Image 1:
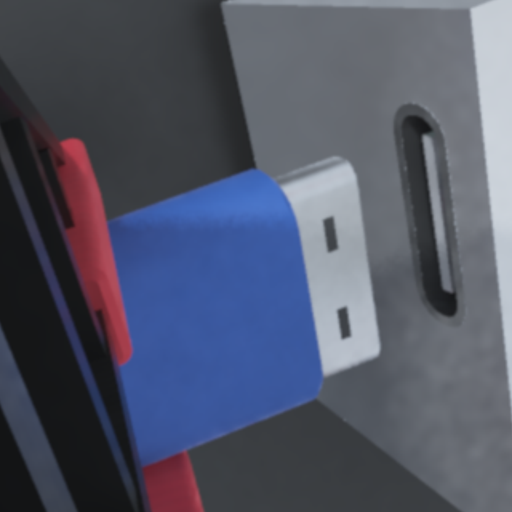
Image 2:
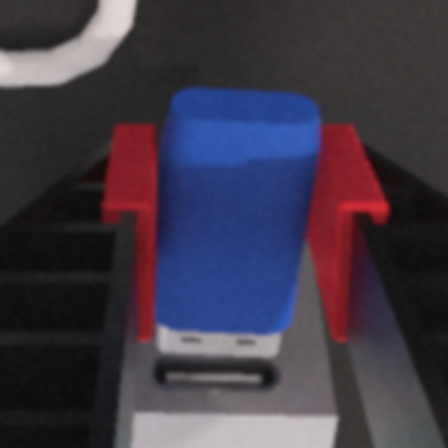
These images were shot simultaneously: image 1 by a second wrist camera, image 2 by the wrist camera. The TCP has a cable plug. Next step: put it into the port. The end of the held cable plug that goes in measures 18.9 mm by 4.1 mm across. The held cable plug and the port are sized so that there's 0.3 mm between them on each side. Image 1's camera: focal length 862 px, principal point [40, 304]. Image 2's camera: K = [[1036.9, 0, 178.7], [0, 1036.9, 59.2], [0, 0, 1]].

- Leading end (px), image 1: [357, 260]
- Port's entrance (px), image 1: [430, 220]
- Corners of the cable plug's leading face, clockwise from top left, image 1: [329, 152], [356, 161], [383, 362], [357, 344]
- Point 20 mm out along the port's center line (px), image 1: [229, 305]
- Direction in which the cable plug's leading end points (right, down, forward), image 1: [0.93, -0.34, 0.12]
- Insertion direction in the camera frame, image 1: [0.92, -0.38, 0.12]
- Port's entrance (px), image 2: [213, 374]
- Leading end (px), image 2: [217, 345]
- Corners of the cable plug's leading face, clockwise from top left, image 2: [156, 333], [276, 338], [278, 358], [156, 353]
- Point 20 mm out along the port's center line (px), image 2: [220, 284]
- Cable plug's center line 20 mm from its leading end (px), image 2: [228, 248]
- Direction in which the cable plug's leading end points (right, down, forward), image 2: [-0.06, 0.85, 0.53]
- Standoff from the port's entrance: 8.5 mm
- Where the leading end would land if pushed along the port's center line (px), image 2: [214, 382]
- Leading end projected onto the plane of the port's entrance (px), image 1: [442, 224]

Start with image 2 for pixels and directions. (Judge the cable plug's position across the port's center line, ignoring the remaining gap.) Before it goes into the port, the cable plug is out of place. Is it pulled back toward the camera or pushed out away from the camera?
Pulled back

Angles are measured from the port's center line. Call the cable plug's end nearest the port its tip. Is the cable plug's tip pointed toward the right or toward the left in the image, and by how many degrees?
Toward the left, 2°

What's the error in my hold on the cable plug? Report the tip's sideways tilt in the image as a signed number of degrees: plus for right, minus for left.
-2°

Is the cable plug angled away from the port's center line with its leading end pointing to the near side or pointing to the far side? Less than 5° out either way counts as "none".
none

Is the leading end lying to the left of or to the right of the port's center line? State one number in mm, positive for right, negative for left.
0.2

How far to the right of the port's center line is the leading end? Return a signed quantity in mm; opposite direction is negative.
0.2

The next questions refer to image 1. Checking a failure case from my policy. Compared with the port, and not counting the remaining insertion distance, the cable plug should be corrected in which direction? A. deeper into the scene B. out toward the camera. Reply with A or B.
A
